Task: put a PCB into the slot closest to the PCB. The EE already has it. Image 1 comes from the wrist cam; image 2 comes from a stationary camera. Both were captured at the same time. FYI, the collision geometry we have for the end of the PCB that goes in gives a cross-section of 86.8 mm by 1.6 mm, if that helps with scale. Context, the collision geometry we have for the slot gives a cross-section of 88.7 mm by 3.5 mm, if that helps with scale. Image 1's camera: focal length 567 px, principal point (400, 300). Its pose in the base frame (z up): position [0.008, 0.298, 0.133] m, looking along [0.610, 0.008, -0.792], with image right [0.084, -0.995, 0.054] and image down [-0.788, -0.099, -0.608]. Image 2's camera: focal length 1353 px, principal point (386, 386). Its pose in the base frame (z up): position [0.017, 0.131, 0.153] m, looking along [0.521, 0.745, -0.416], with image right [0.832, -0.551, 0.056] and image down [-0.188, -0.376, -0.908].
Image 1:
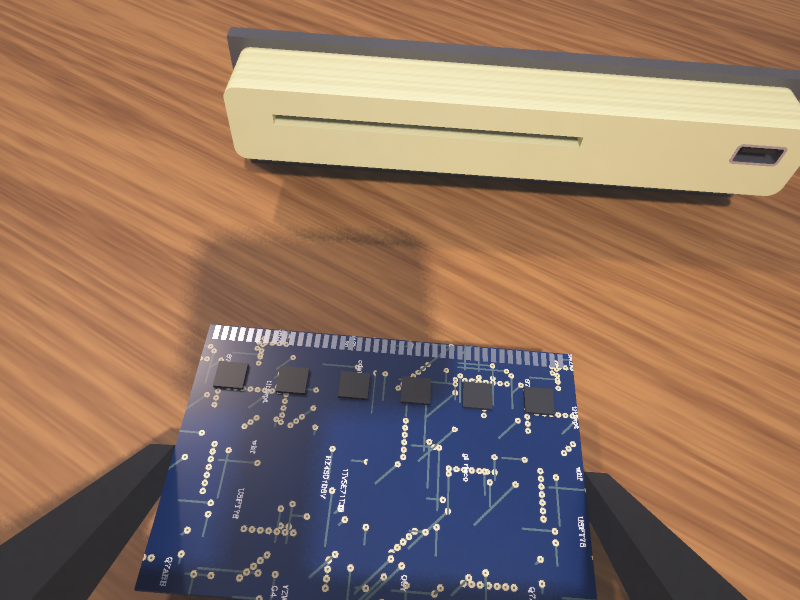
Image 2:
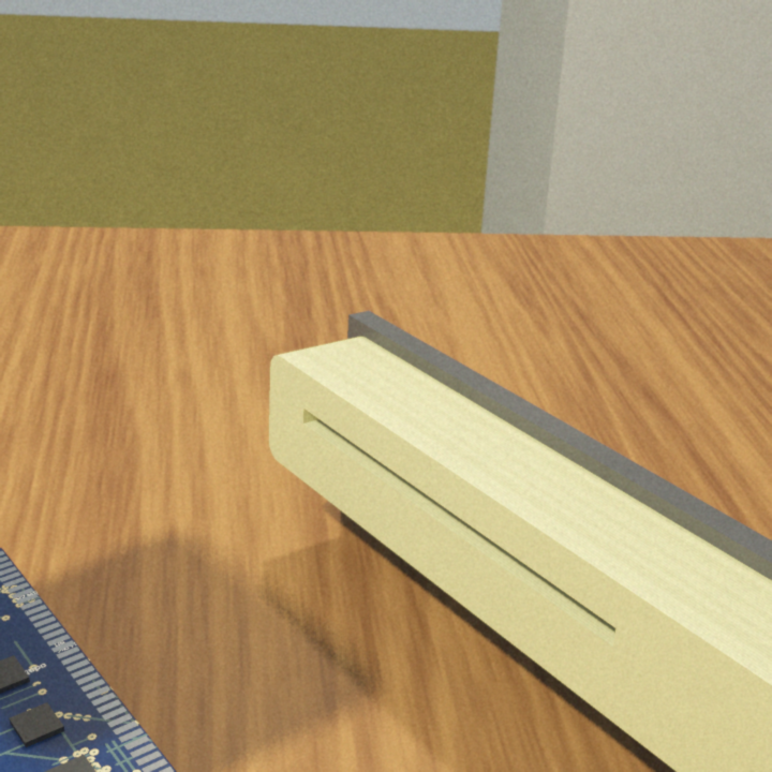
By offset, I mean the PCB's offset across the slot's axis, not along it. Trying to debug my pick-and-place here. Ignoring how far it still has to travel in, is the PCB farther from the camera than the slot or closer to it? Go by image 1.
Farther
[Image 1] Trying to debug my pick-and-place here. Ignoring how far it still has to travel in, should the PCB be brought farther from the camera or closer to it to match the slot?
Closer
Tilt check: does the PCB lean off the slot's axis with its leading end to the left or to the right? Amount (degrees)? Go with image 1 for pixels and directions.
1.3° right
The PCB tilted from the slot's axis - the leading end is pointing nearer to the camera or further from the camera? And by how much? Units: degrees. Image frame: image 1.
5.1° nearer
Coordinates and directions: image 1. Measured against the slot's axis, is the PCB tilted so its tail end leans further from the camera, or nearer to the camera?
further
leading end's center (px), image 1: (391, 340)
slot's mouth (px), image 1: (428, 131)
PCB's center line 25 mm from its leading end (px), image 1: (382, 441)
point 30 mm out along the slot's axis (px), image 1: (426, 203)
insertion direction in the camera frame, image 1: [0.05, -0.79, 0.61]
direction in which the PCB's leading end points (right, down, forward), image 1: [0.07, -0.84, 0.54]
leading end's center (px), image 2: (99, 675)
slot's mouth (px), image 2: (438, 511)
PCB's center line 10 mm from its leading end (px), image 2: (40, 699)
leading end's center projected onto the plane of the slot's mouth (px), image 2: (410, 568)
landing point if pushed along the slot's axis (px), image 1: (402, 171)
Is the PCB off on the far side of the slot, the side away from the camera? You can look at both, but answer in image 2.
Yes
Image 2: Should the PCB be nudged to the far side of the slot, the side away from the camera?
No
